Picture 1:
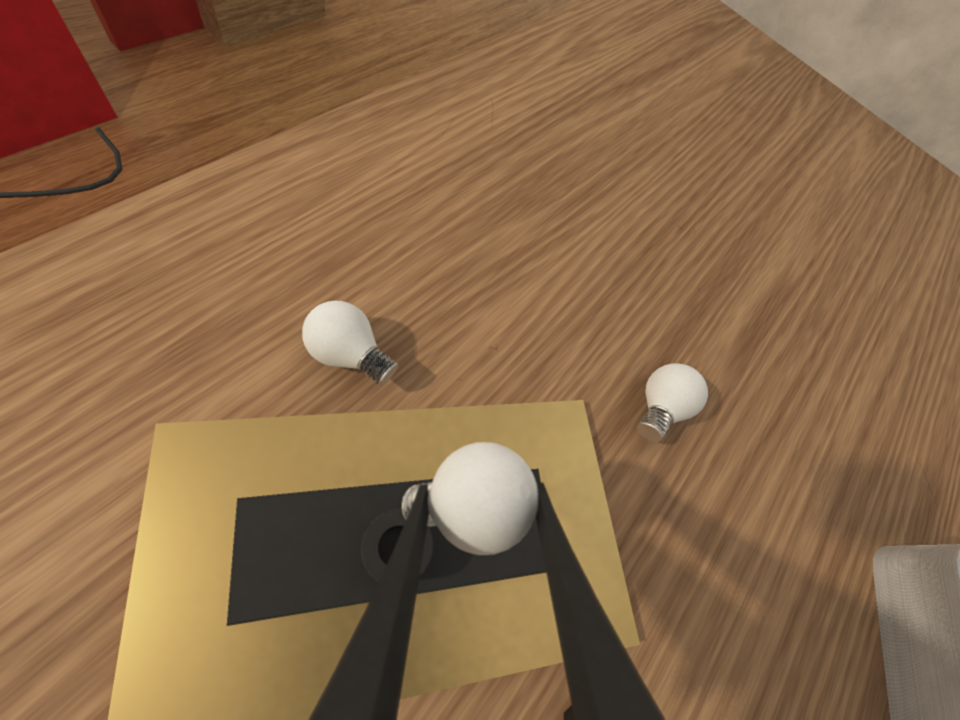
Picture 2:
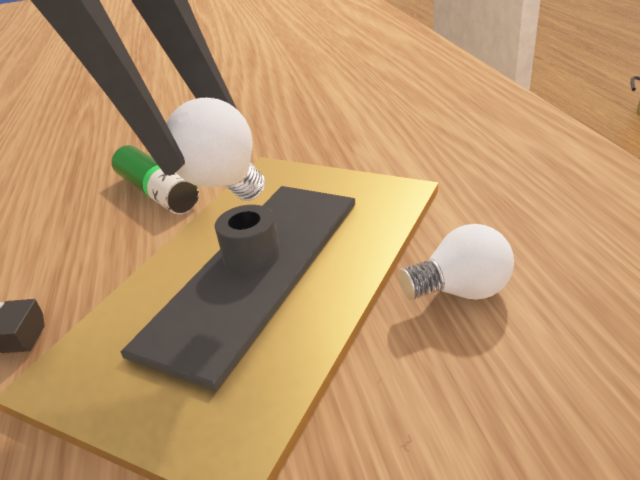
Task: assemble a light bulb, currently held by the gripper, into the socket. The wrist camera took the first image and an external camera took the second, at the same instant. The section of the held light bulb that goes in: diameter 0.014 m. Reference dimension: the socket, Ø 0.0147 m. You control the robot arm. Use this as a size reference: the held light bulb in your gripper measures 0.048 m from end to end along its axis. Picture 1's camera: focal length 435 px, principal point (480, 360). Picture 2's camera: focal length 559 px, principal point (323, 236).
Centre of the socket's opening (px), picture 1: (398, 546)
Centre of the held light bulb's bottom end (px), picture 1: (417, 505)
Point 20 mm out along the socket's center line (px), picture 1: (401, 544)
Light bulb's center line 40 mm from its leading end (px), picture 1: (503, 493)
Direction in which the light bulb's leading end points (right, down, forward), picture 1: [-0.70, 0.30, 0.64]
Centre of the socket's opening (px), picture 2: (244, 220)
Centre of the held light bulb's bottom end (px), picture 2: (250, 186)
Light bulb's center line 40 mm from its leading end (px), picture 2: (196, 130)
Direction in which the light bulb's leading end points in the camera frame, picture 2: [0.36, 0.41, 0.84]
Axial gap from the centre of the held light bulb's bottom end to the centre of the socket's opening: 22.7 mm
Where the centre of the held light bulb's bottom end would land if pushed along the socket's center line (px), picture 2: (259, 232)
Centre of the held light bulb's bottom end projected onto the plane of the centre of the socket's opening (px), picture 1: (411, 512)
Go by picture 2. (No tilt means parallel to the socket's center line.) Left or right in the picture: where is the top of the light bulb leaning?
Left
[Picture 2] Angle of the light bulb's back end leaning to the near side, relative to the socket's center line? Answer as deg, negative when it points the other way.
23
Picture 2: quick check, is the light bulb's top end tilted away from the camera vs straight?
no
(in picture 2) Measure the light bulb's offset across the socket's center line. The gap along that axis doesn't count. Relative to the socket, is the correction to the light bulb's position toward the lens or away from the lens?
Away from the lens
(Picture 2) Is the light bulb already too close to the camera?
Yes
